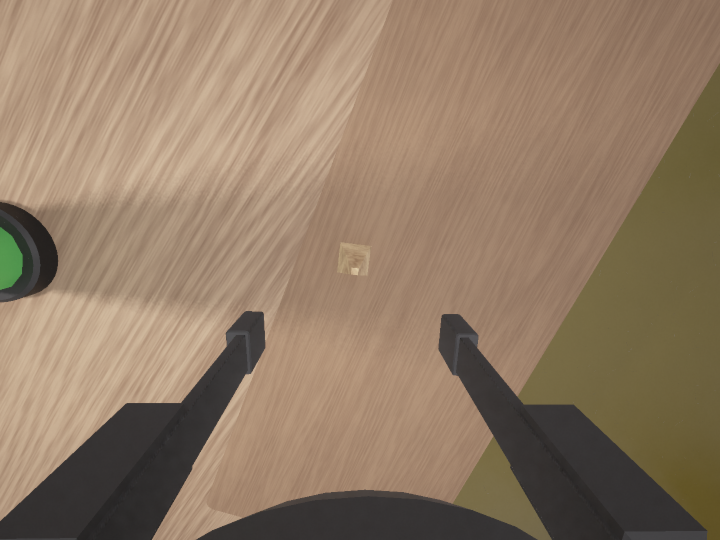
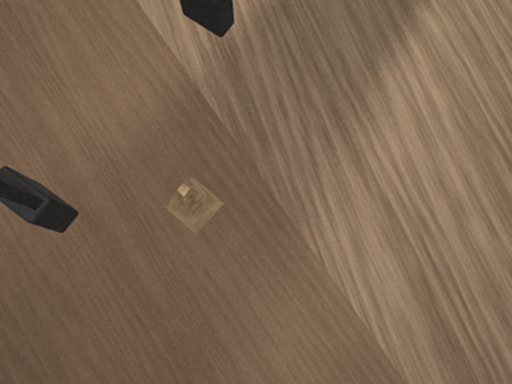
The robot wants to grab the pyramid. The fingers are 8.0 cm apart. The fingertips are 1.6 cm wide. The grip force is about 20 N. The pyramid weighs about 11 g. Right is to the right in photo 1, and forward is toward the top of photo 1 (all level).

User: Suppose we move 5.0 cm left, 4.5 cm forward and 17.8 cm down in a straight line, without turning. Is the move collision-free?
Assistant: No.
